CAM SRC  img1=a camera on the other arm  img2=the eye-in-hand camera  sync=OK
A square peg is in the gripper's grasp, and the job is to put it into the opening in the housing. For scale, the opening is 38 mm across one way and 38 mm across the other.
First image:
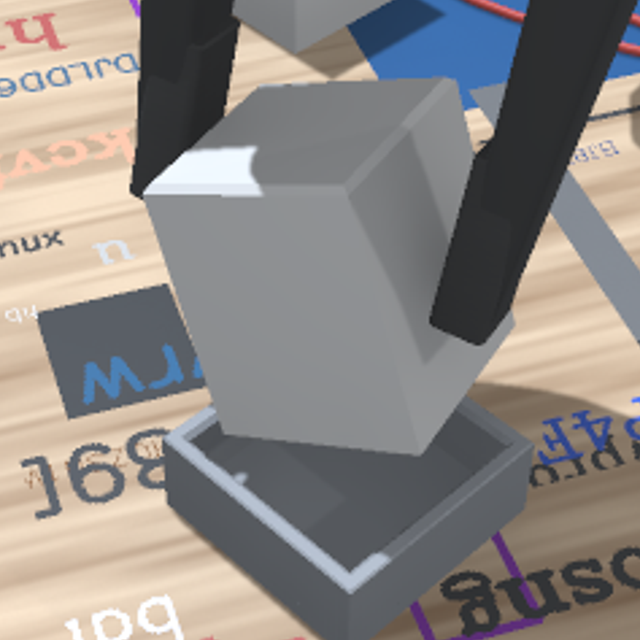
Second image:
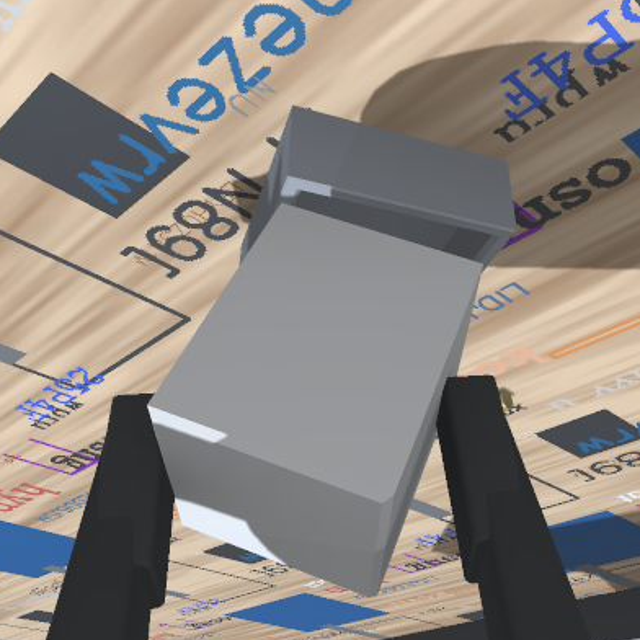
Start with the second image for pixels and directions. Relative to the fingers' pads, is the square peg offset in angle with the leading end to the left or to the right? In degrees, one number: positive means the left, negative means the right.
-25
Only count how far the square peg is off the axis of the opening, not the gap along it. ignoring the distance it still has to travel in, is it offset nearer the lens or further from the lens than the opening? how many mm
nearer the lens, 5.3 mm
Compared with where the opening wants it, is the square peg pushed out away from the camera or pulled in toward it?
Pulled in
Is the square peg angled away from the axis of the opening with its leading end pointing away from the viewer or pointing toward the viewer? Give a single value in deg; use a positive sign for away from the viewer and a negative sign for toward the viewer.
8
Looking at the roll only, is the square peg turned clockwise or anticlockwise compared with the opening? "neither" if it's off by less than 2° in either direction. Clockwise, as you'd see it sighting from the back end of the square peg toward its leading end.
anticlockwise
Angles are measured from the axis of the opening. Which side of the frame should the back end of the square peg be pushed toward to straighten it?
Right
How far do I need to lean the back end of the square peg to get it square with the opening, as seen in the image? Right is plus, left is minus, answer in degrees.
21°
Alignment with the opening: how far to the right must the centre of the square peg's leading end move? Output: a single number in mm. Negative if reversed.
-1.9
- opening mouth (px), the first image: (347, 439)
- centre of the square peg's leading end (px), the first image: (372, 385)
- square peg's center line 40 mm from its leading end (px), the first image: (311, 174)
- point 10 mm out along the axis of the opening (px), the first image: (348, 399)
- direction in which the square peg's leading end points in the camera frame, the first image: [0.28, 0.86, 0.43]
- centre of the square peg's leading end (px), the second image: (376, 297)
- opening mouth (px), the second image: (366, 273)
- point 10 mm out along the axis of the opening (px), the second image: (366, 315)
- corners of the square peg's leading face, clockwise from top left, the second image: (290, 205), (477, 262), (450, 378), (294, 326)
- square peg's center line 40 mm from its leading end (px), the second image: (290, 472)
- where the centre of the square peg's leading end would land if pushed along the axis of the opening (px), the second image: (375, 258)
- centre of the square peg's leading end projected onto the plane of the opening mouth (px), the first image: (370, 422)
